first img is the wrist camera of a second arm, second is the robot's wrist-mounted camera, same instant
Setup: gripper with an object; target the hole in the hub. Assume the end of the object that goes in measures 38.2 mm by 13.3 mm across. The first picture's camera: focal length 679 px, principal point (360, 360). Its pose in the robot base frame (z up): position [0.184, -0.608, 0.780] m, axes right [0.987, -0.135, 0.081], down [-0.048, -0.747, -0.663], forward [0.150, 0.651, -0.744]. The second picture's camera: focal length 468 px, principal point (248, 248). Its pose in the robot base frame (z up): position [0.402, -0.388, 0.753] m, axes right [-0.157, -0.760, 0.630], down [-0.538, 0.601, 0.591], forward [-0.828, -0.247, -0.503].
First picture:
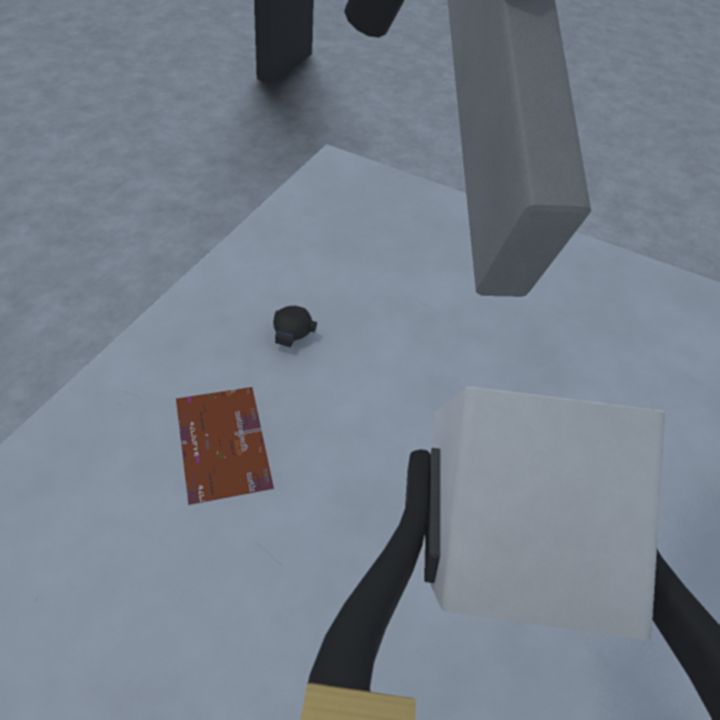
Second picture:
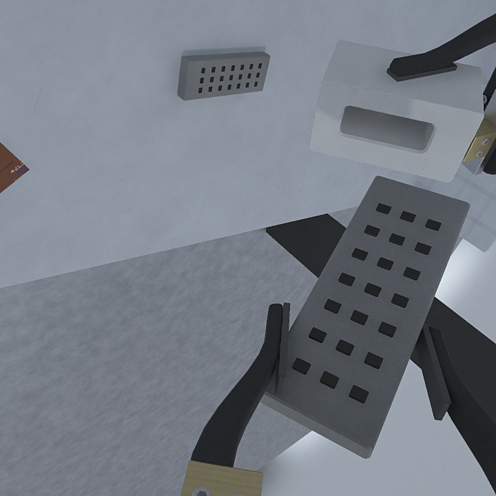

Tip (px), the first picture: (527, 258)
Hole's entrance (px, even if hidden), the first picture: (530, 413)
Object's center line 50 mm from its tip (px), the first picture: (504, 76)
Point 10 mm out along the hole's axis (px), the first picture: (534, 371)
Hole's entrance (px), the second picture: (384, 129)
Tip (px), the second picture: (419, 198)
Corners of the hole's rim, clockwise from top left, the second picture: (344, 105), (435, 125), (424, 153), (338, 133)
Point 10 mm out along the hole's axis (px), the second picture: (382, 142)
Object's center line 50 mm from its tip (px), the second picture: (373, 293)
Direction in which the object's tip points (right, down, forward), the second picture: [0.50, -0.73, 0.47]
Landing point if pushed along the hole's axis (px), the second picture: (423, 154)
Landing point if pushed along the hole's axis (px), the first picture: (513, 401)
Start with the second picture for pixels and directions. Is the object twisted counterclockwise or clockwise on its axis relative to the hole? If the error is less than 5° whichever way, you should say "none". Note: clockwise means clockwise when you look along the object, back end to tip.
Counterclockwise
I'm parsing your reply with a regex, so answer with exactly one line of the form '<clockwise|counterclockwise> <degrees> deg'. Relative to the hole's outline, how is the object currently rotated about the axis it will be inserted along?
counterclockwise 7 deg
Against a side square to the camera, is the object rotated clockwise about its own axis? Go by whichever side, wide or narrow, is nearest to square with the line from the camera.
No
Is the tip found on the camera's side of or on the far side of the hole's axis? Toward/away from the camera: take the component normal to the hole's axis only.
Far side
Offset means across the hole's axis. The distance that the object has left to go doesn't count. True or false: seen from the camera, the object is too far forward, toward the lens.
False
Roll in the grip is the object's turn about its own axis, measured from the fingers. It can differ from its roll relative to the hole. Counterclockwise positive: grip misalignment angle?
+10°
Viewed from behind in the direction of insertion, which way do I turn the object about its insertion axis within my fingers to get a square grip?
Clockwise
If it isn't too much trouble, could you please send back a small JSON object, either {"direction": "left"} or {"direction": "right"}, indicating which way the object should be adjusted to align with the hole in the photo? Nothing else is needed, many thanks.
{"direction": "left"}
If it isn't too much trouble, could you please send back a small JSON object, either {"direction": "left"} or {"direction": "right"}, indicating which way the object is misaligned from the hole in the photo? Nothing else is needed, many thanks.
{"direction": "right"}
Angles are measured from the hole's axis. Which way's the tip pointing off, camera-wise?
Toward the camera.
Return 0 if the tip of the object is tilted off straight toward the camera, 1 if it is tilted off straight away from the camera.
0
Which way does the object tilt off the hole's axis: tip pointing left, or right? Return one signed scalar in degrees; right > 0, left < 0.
14
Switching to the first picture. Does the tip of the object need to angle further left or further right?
Further left
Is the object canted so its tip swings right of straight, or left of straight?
Right
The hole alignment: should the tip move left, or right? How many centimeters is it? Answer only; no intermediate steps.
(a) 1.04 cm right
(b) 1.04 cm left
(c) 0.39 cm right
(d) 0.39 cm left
c
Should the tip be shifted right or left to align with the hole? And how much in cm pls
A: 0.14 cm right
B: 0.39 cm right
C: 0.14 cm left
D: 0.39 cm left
B
